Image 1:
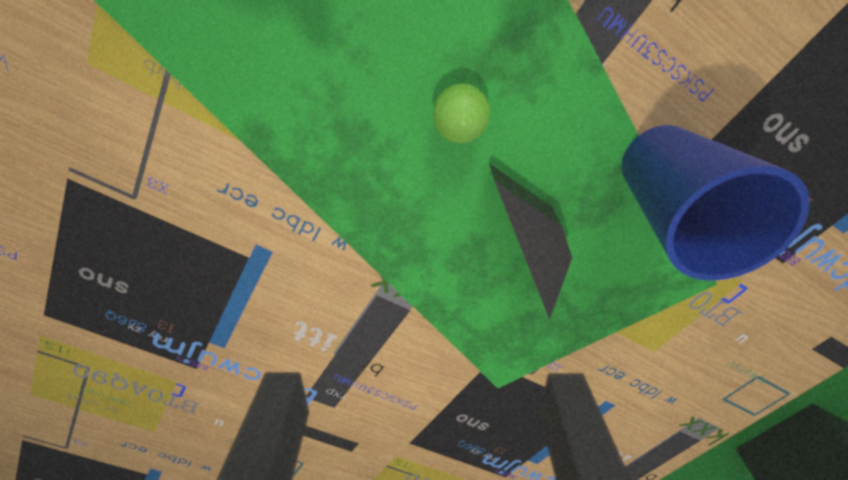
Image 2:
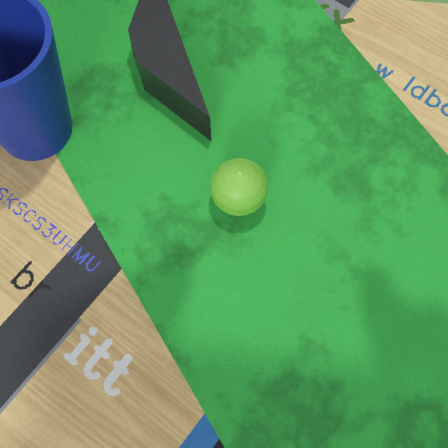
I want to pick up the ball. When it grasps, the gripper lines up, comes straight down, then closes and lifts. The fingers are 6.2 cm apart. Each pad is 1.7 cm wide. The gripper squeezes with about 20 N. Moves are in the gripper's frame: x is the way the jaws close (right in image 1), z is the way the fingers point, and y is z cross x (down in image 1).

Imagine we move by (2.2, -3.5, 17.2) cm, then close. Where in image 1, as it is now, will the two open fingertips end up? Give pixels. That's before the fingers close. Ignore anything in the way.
(407, 88) and (521, 89)

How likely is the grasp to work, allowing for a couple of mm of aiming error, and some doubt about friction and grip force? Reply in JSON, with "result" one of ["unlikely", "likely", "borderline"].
{"result": "borderline"}

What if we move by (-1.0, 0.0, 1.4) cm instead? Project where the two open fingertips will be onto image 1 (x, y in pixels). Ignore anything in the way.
(281, 353) and (496, 353)

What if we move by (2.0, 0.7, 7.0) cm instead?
(397, 258) and (551, 259)
